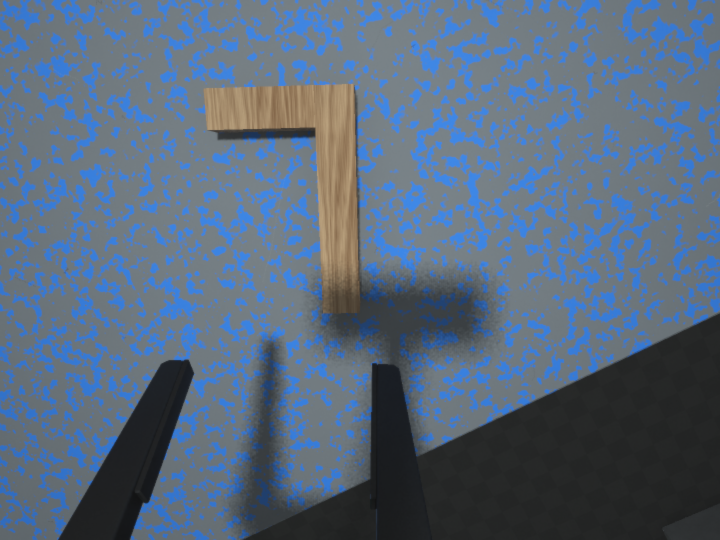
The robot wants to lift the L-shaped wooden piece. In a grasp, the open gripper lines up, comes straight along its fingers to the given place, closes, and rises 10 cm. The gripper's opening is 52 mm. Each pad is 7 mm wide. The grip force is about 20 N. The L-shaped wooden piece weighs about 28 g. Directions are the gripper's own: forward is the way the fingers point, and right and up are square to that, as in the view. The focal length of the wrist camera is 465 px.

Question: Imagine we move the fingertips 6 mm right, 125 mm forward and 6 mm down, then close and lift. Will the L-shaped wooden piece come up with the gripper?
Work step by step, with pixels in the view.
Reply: Open fingertips: (282, 166) and (387, 167)
Their height above the table: 6 mm
Way in: clear.
The fingers overlap it by 13 mm from their tips.
Width at the pads: 18 mm
Once gripped, the pads press on it head-on.
Weight: about 28 g
Center of mass: (315, 174)
The pads can hold that.
Answer: Yes
